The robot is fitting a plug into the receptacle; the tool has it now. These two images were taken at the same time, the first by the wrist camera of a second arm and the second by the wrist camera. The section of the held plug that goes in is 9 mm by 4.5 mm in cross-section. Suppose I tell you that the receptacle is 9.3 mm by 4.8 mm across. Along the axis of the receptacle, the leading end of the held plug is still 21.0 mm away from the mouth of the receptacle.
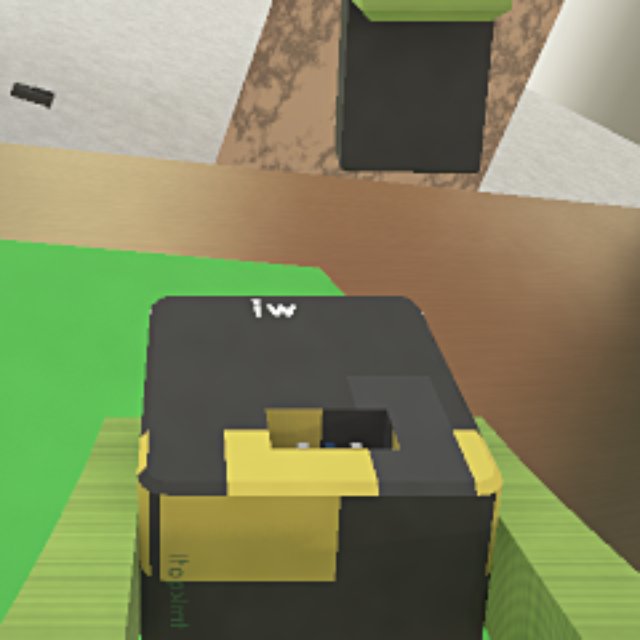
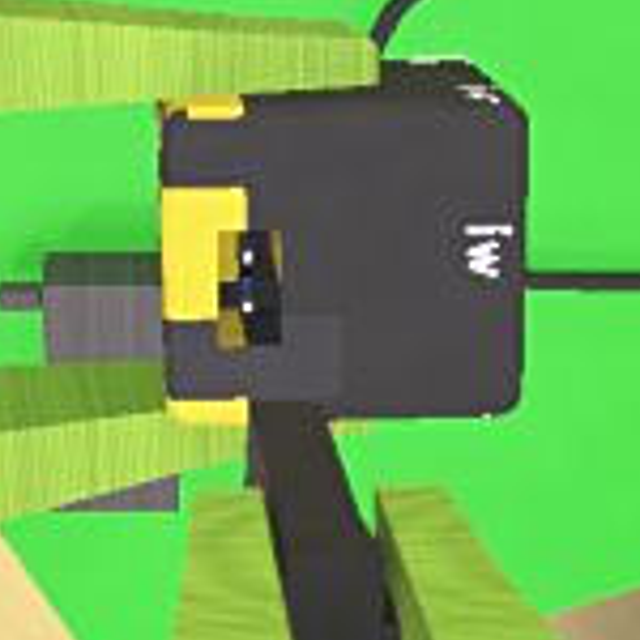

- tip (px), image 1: [404, 163]
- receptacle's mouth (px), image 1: [330, 428]
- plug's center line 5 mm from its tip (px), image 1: [409, 91]
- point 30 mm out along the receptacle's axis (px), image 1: [353, 32]
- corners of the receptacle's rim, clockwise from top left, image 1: [265, 409], [386, 409], [400, 448], [271, 448]
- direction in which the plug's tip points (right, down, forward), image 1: [0.00, 0.96, 0.29]
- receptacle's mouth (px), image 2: [249, 288]
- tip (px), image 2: [279, 466]
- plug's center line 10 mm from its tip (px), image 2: [302, 550]
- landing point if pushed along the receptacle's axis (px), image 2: [252, 337]
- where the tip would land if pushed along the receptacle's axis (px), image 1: [383, 426]
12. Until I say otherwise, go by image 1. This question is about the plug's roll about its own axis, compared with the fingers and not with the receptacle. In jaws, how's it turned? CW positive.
+4°
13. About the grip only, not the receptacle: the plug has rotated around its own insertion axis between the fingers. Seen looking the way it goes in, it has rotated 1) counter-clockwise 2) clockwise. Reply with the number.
2
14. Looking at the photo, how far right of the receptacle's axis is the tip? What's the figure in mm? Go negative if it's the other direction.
3.8
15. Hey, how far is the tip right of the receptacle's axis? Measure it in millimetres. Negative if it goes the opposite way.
3.8
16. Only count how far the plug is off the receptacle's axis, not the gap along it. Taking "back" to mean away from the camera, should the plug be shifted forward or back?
forward
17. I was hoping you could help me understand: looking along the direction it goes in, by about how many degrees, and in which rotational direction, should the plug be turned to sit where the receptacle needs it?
4° counterclockwise
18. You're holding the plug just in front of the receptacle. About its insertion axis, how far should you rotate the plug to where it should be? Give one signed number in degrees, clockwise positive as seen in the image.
-4°
